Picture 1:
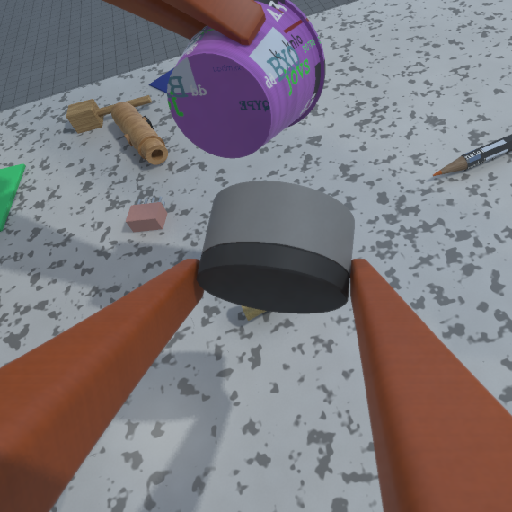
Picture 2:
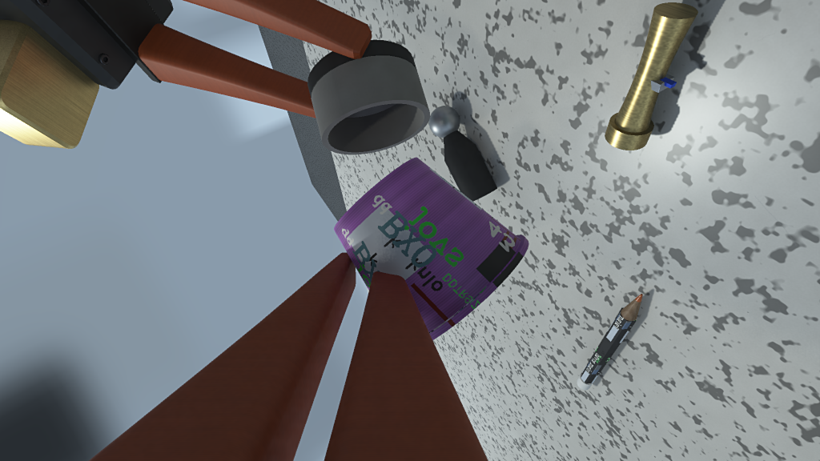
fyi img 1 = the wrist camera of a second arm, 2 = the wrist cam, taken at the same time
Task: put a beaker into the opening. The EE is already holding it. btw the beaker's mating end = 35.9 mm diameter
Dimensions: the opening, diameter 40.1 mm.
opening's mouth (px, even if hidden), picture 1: [284, 218]
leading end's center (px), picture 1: [218, 109]
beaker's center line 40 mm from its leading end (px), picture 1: [256, 66]
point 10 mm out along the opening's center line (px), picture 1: [288, 190]
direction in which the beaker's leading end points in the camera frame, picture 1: [-0.20, 0.66, -0.72]
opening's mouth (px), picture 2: [376, 130]
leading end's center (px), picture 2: [376, 194]
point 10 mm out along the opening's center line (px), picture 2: [383, 153]
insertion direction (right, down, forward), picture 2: [-0.27, -0.95, 0.17]
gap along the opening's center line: 33.3 mm
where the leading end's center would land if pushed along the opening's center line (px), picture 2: [351, 103]
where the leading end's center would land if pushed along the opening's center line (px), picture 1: [198, 198]

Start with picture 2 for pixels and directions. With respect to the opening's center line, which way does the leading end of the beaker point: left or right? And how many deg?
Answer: left, 25.4 deg

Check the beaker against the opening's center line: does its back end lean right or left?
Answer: right

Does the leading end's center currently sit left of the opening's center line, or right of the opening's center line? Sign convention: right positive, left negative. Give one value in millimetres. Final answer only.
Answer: -6.4

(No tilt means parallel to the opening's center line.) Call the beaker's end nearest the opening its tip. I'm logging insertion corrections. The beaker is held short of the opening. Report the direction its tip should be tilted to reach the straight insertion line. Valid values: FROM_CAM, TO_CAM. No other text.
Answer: FROM_CAM

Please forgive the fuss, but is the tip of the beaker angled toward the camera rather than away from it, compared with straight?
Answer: Yes

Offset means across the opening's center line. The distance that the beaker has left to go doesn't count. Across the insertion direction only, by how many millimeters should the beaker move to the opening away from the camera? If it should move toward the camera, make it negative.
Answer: +26.2 mm

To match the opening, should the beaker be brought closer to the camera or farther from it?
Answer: Farther

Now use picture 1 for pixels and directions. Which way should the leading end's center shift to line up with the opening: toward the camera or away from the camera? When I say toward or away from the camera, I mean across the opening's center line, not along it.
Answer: away

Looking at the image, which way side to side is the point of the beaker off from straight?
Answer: Left

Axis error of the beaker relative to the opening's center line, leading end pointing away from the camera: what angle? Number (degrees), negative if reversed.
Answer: -23.8
